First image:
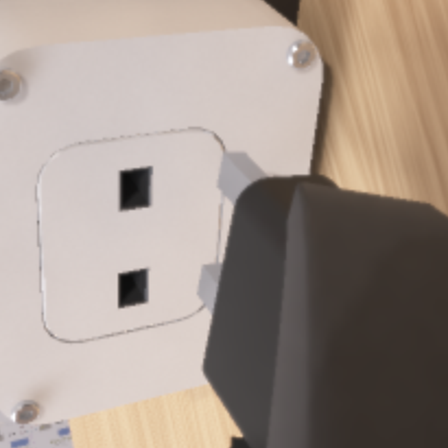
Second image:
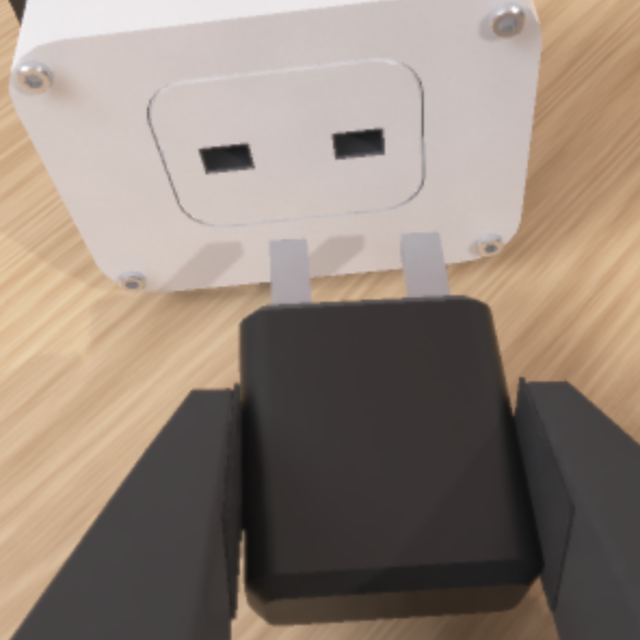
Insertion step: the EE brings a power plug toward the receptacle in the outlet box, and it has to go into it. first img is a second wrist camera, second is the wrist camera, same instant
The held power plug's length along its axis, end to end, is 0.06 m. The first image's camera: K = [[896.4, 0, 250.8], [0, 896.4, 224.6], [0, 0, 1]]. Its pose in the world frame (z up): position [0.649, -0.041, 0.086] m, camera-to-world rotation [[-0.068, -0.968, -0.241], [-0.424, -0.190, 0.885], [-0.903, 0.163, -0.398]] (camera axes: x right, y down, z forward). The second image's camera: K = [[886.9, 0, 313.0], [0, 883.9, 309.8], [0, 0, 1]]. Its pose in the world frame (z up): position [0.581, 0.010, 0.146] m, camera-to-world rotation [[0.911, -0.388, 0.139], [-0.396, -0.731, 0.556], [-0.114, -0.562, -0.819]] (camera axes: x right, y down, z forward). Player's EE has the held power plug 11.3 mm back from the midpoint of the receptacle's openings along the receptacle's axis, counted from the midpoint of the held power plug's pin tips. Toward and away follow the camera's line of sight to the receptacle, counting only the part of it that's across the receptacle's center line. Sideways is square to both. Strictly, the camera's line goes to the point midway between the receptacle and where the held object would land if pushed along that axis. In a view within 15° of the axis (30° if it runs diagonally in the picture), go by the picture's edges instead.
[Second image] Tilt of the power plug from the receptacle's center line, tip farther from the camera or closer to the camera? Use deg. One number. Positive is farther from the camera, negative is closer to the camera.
-1

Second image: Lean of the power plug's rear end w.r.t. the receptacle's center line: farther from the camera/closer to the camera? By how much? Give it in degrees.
1° farther

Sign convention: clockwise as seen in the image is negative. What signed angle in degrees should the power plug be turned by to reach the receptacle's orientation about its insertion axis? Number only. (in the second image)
7

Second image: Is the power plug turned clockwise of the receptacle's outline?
Yes.

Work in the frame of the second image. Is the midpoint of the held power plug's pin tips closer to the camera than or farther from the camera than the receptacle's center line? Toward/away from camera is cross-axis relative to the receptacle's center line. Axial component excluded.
farther

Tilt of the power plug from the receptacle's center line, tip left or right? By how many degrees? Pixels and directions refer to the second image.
1° left

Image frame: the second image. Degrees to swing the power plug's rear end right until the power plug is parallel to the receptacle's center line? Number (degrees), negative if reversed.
-1
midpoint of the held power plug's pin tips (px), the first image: (218,223)
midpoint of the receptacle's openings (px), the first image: (134,240)
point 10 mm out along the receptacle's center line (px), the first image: (152,271)
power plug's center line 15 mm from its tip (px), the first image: (257,270)
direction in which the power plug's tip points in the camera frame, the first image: [-0.44, -0.51, 0.74]
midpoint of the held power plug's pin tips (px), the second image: (353,241)
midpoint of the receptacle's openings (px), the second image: (292,151)
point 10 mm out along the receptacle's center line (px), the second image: (294,196)
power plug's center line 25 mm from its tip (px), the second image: (368,370)
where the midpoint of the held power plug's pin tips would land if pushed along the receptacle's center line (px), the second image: (349,191)
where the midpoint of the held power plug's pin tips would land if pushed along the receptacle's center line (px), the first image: (194,191)
